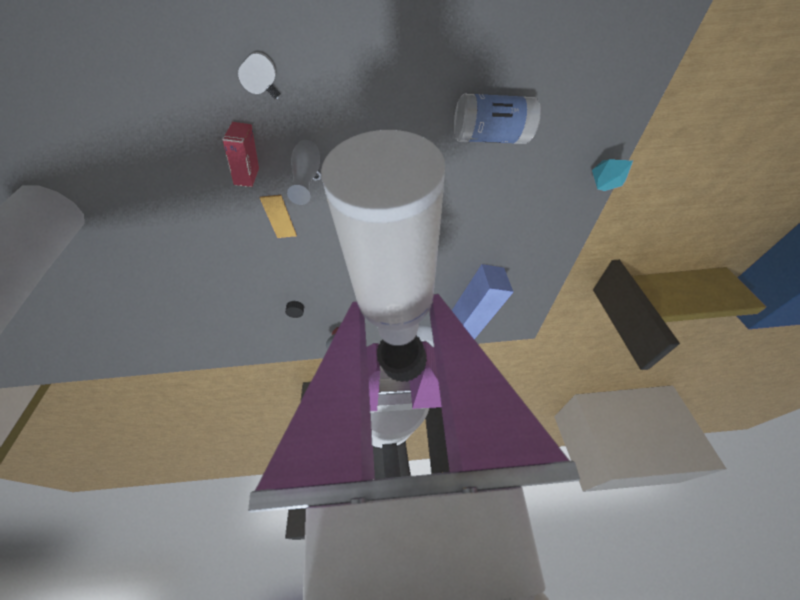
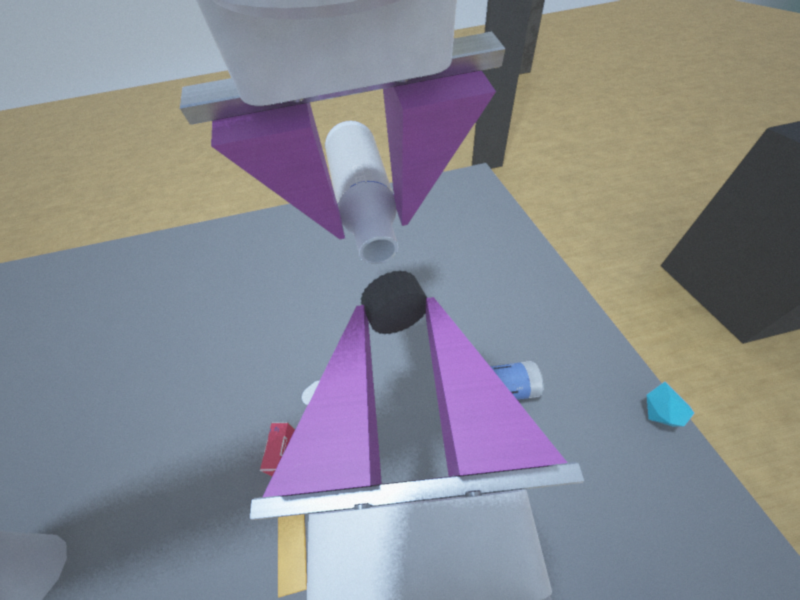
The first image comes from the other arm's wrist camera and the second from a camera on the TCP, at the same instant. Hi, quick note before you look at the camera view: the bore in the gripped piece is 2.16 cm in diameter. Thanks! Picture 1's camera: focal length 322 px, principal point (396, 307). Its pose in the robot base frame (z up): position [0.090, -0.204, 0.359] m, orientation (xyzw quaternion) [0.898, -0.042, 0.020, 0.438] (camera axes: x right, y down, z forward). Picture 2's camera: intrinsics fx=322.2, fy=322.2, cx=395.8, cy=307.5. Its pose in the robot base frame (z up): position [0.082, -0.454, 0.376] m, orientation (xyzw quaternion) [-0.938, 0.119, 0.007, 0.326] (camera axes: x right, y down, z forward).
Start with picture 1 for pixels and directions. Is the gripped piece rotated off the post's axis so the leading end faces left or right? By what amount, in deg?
10° left
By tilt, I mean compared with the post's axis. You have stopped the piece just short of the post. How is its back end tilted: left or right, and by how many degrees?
Right, 10°
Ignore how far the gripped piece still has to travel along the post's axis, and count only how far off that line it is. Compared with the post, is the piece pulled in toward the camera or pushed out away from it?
Pulled in
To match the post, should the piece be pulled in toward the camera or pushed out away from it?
Pushed out
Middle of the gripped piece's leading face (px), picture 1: (399, 350)
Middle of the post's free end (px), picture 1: (398, 326)
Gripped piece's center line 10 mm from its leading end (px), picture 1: (403, 358)
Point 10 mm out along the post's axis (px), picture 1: (399, 335)
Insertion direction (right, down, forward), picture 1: [-0.05, -0.51, -0.86]
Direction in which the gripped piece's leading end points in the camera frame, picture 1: [-0.22, -0.53, -0.82]
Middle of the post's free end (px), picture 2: (378, 251)
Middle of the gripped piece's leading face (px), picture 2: (389, 292)
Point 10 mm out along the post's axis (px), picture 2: (383, 266)
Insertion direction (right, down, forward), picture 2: [-0.23, -0.83, 0.51]
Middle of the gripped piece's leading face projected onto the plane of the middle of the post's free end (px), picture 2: (377, 249)
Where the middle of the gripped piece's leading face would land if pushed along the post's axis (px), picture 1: (397, 329)
